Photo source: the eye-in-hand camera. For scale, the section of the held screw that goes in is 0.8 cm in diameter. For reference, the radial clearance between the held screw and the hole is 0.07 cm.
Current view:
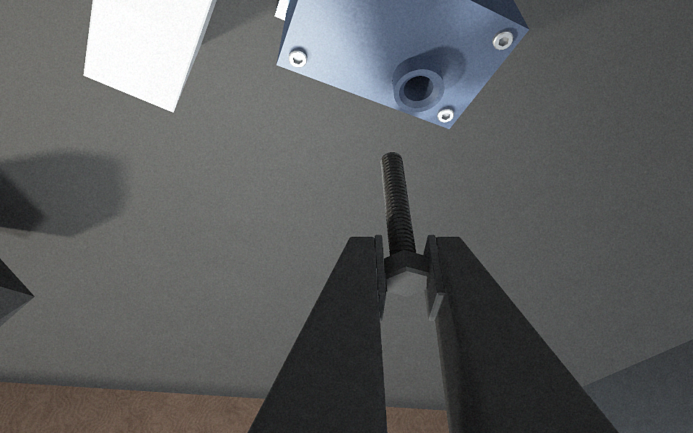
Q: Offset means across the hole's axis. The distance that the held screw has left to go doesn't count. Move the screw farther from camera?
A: No
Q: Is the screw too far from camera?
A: Yes
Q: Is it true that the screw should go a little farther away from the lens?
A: No
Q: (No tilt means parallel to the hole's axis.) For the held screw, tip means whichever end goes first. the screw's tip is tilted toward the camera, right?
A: no
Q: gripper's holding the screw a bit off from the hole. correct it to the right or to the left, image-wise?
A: to the right
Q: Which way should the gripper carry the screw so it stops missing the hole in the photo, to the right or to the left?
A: It should carry it to the right.
